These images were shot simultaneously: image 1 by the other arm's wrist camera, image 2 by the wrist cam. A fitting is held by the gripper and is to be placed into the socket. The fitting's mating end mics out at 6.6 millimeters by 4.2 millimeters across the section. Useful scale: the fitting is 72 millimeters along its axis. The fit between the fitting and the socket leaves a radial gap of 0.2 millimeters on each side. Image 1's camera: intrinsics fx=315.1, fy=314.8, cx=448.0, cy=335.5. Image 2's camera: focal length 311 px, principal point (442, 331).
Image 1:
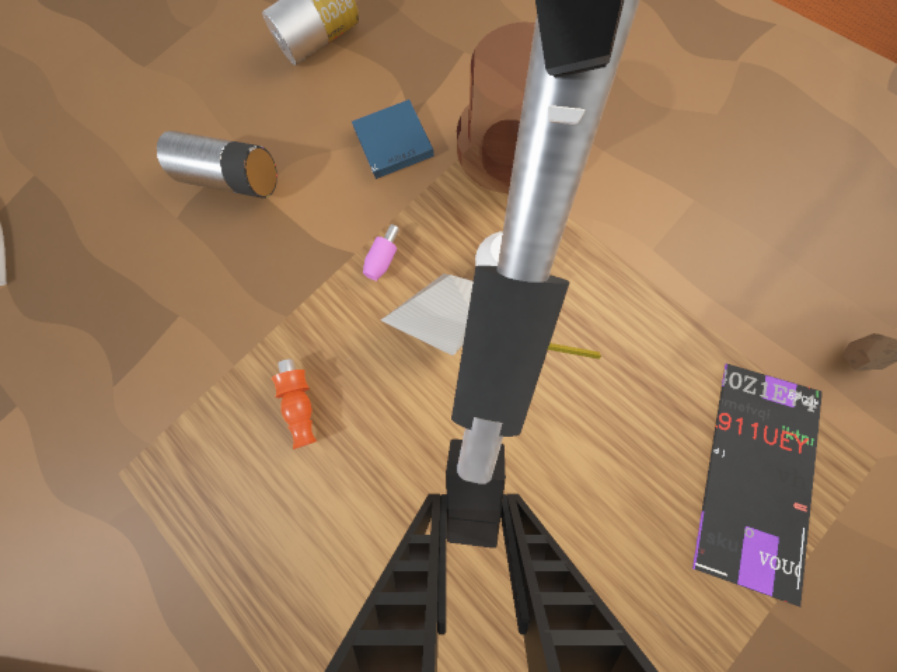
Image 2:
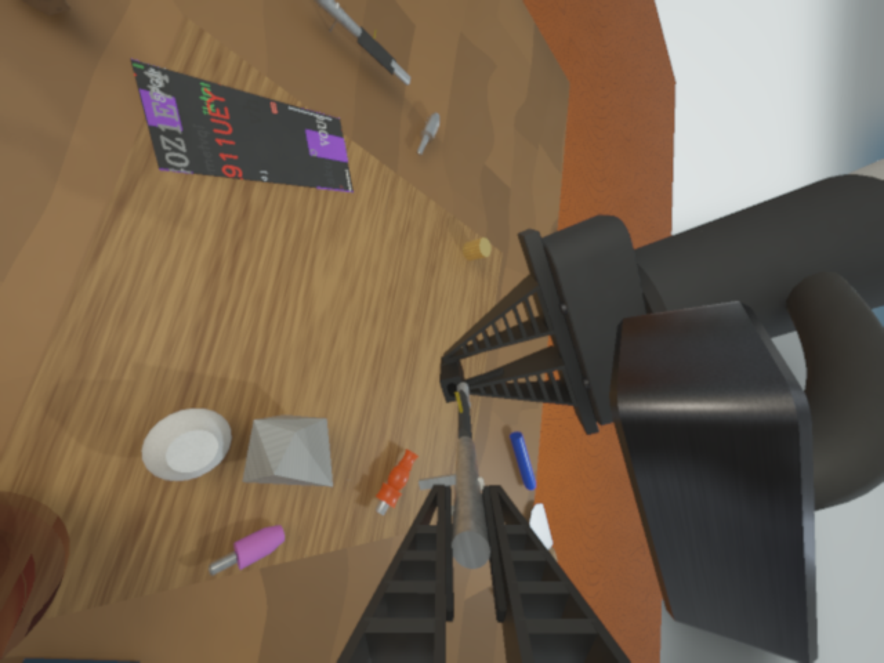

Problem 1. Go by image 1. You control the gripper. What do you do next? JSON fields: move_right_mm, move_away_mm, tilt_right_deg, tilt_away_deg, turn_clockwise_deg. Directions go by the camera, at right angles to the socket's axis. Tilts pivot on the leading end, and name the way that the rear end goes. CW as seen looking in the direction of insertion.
{"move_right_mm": 0.2, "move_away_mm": 4.5, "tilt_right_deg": -7, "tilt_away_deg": 1, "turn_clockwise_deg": -3}
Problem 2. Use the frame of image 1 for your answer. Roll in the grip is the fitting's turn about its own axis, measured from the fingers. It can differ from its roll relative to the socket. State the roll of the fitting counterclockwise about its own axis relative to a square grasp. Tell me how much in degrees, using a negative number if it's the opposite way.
13
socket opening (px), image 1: (476, 458)
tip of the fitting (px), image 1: (474, 472)
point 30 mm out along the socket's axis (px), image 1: (483, 326)
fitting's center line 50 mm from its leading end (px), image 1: (545, 176)
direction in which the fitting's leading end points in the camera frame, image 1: [-0.11, 0.86, 0.51]
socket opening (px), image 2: (452, 389)
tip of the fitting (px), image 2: (463, 389)
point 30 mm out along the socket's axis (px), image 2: (453, 438)
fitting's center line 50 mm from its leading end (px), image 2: (467, 471)
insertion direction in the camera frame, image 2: [0.02, -0.35, 0.94]
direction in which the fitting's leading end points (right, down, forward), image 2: [0.05, -0.24, 0.97]
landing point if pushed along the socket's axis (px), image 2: (463, 388)
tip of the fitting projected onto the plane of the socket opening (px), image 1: (474, 477)
